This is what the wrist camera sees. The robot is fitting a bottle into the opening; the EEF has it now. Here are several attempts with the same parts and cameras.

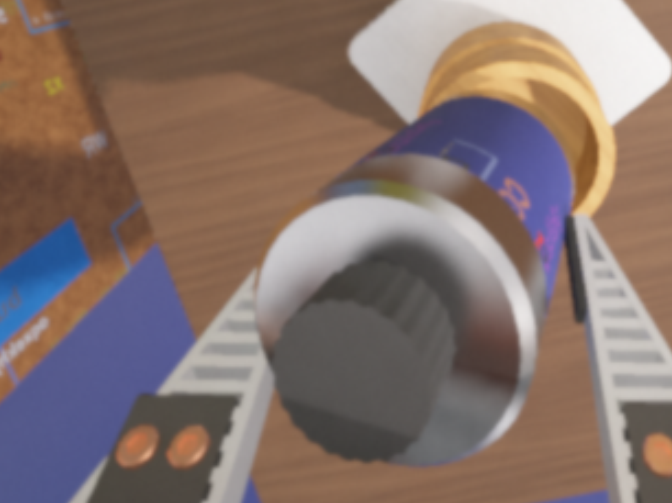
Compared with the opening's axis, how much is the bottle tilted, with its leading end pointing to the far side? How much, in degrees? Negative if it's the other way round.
7
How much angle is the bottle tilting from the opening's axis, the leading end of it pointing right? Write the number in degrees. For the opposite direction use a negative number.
13
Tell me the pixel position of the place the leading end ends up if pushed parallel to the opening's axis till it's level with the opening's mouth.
(489, 160)

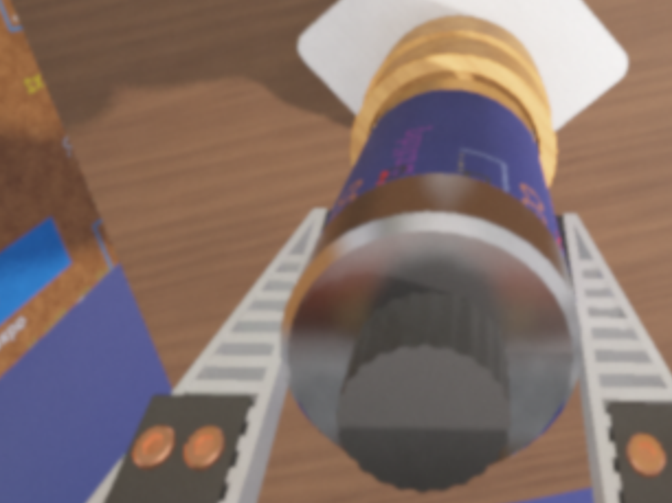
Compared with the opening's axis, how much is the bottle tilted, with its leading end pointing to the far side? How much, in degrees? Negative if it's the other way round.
0
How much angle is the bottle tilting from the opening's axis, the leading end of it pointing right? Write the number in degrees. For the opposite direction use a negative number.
0
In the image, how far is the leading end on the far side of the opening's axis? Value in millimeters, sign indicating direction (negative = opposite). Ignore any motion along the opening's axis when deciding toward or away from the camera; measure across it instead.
0
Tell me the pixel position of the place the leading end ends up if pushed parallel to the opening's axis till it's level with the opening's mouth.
(453, 154)
